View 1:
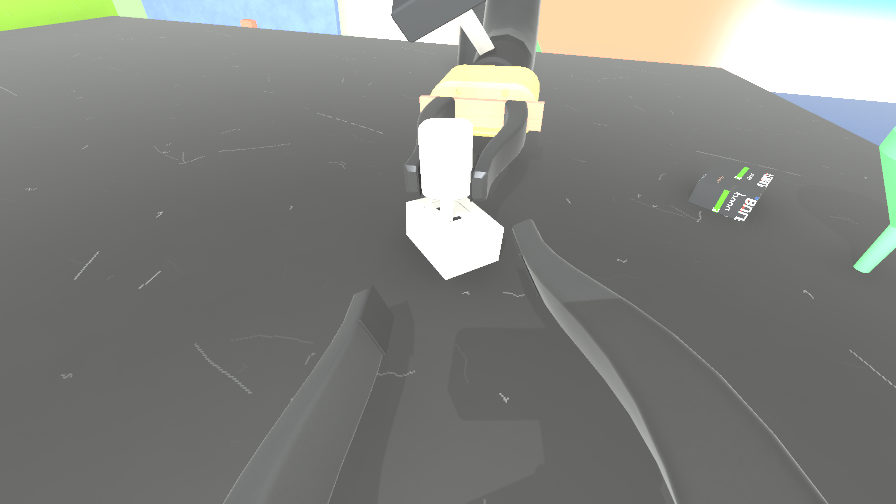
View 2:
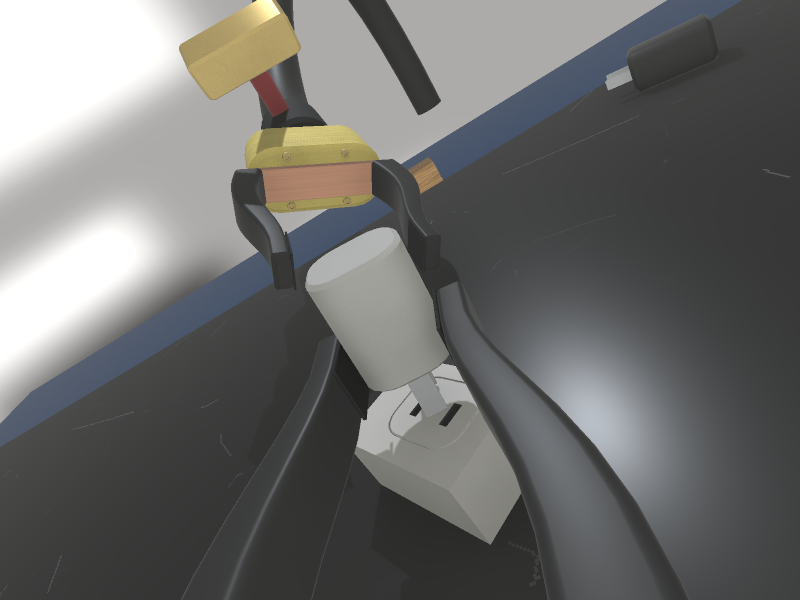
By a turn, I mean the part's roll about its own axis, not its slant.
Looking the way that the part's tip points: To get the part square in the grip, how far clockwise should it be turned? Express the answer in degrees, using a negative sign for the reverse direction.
10.2
